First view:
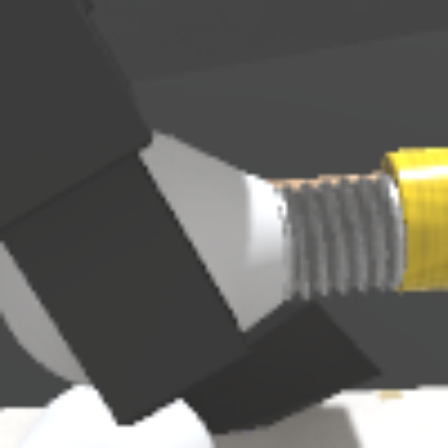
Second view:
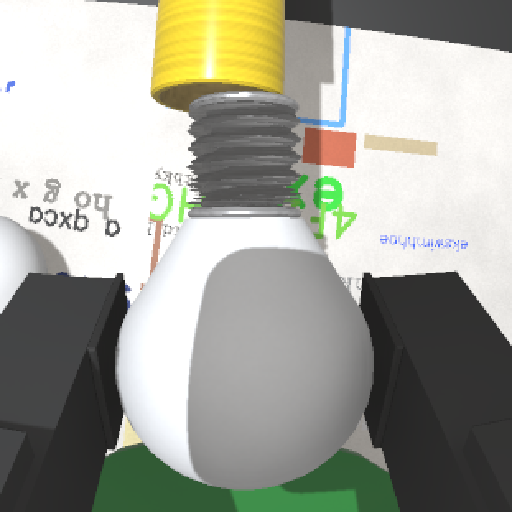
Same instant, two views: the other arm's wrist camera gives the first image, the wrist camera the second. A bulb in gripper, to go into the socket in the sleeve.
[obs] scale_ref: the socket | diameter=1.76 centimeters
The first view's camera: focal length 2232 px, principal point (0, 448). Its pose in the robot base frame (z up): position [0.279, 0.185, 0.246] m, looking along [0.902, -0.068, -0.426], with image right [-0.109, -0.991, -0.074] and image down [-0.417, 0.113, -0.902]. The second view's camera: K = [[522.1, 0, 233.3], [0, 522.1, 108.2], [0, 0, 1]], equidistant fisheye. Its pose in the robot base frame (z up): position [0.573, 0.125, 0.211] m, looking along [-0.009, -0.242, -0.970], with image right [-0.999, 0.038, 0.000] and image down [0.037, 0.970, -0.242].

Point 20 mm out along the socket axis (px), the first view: (251, 234)
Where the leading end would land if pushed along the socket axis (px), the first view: (396, 230)
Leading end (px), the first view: (393, 231)
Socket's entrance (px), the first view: (390, 222)
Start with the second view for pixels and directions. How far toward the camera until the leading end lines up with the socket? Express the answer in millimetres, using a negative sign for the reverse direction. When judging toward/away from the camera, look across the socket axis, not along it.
0
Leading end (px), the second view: (244, 104)
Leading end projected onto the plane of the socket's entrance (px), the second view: (244, 101)
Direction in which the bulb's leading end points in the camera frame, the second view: [0.00, -0.97, 0.23]
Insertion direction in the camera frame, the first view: [1.00, -0.08, 0.00]
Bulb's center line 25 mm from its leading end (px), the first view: (218, 250)
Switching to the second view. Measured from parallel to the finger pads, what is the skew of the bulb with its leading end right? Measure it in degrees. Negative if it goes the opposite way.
0
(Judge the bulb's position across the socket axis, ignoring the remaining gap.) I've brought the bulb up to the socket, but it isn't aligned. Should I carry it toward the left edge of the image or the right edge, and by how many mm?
The left edge, 4 mm
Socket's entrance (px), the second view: (217, 100)
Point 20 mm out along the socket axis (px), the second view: (211, 235)
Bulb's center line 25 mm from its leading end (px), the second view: (244, 273)
